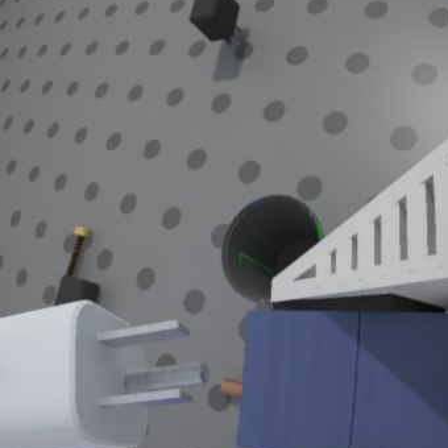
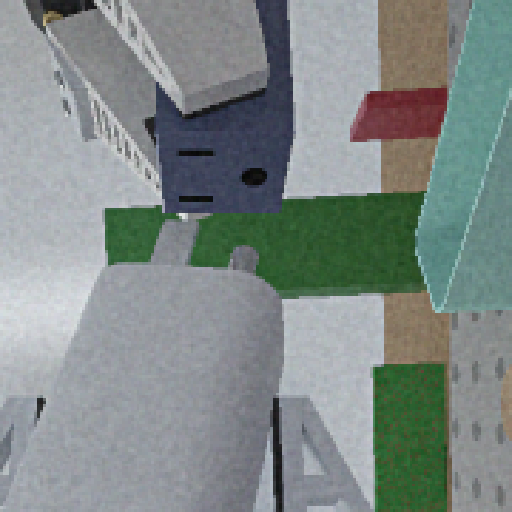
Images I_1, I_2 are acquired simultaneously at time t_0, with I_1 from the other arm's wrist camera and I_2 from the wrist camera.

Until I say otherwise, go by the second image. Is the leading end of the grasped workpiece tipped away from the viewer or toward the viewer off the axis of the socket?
away
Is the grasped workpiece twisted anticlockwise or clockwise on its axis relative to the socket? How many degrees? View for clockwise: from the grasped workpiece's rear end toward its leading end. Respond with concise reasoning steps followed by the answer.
Across its leading end, its midline runs from (172, 249) to (258, 254)
Matched to the socket, that would run from (171, 243) to (258, 259)
So it's rolled about 9° anticlockwise
Answer: anticlockwise, 9°
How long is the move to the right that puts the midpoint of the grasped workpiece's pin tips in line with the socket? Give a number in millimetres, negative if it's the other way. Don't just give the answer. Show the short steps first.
Leading end at (214, 251), socket at (223, 177)
Gap along the axis ≈ 15.4 mm
Pushed straight in, it lands at (214, 181)
Its miss has a component of 8.7 px to the left
Scale that way ≈ 5.26 px/mm
Offset = 8.7 / 5.26 = 1.7 mm
Answer: 1.7
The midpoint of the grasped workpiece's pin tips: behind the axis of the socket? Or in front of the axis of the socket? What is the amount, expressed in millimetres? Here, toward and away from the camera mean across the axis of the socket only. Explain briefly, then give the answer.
The second image: leading end at (214, 251), socket at (223, 177)
The first image: leading end at (195, 366), socket at (272, 379)
Let g be the gap along the axis, d the offset away from the second image's camera, and s the offset to the right in the second image
s ≈ -1.7 mm
In the second image it looks 12.6 mm out along the axis: 0.77 g + 0.64 d + 0.01 s = 12.6
In the first image it looks -1.2 mm across the axis (down is positive): -1.0 d + 0.01 s = -1.2
Solving: g = 15.4 mm, d = 1.2 mm
Answer: behind, 1.2 mm
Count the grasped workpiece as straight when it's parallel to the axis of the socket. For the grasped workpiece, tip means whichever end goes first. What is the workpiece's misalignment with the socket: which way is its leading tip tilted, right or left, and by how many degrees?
Right, 12 degrees
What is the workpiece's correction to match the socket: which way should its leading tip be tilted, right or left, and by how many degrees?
Left, 12 degrees
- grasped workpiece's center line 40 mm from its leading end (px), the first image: (28, 388)
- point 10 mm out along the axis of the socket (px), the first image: (223, 375)
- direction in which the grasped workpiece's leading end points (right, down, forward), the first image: [0.91, -0.16, -0.39]
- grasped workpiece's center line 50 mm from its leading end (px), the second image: (143, 489)
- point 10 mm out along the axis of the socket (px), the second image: (223, 222)
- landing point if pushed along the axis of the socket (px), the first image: (269, 372)
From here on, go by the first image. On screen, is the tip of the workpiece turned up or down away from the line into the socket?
up
